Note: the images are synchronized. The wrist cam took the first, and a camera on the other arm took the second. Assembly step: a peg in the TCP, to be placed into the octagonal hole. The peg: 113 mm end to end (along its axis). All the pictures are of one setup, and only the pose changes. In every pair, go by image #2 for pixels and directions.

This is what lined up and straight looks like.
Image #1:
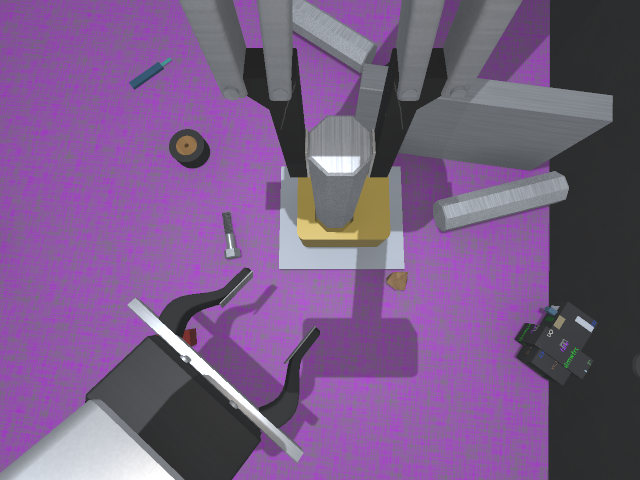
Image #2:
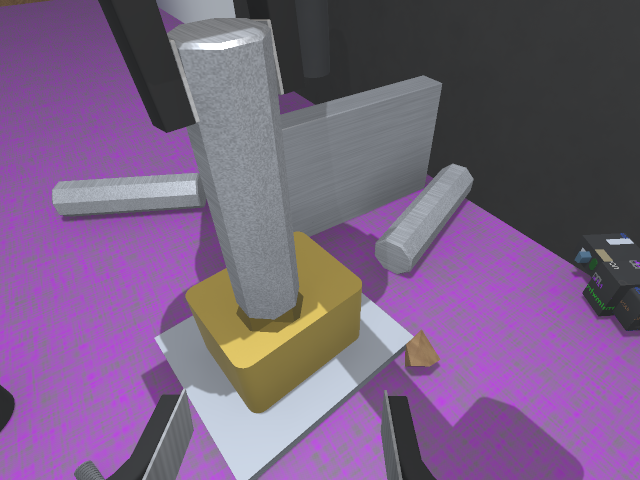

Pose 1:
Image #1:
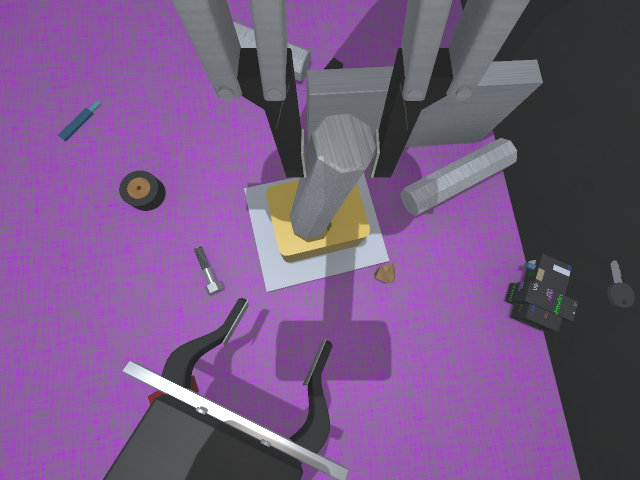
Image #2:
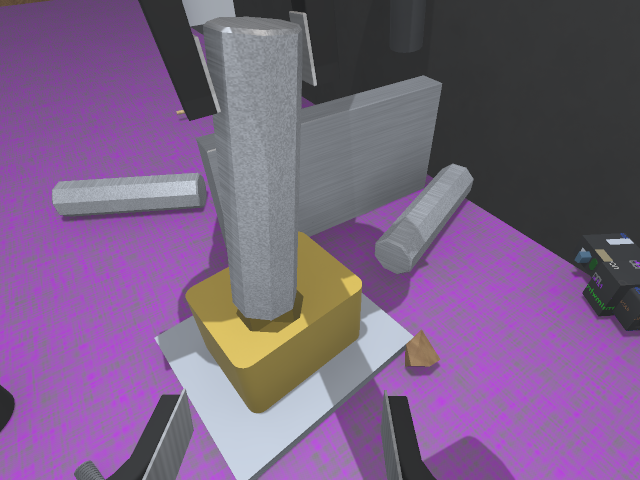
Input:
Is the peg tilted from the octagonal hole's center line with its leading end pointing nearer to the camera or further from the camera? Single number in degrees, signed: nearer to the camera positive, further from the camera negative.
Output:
5
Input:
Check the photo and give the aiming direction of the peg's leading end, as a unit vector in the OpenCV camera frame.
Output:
[-0.07, 0.82, 0.57]

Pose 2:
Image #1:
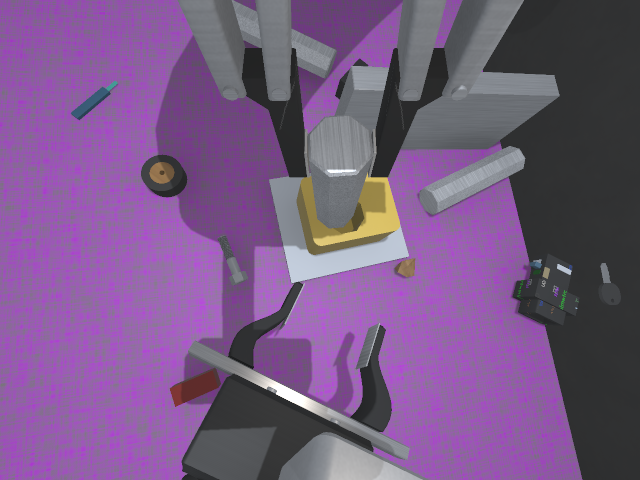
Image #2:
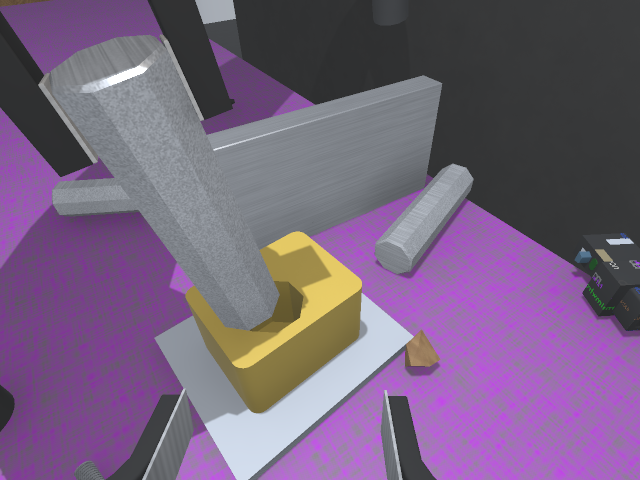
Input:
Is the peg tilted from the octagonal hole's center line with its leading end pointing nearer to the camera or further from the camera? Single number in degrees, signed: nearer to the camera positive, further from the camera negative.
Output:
-5
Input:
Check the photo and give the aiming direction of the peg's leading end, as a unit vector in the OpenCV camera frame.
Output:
[0.15, 0.65, 0.74]

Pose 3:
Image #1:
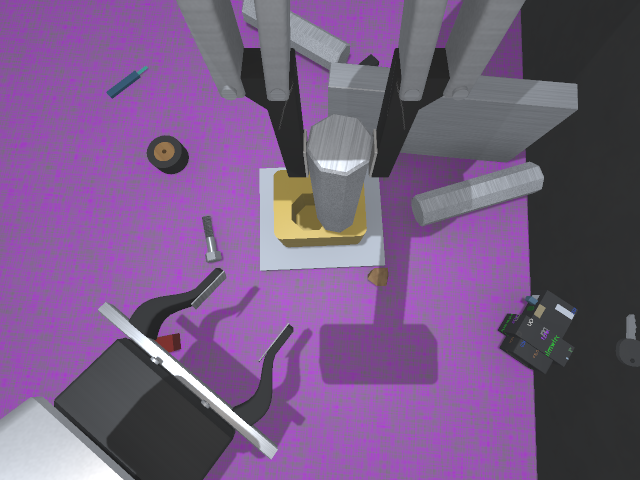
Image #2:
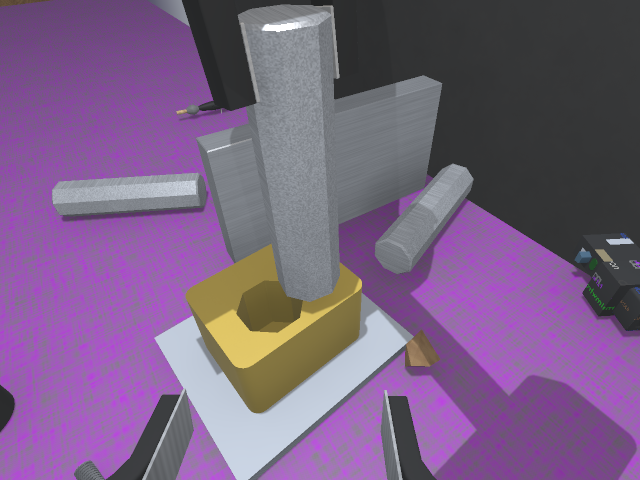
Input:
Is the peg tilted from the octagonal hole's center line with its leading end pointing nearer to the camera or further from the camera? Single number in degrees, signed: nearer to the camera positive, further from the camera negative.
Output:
1
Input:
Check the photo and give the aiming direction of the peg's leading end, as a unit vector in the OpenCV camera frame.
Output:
[0.04, 0.76, 0.65]
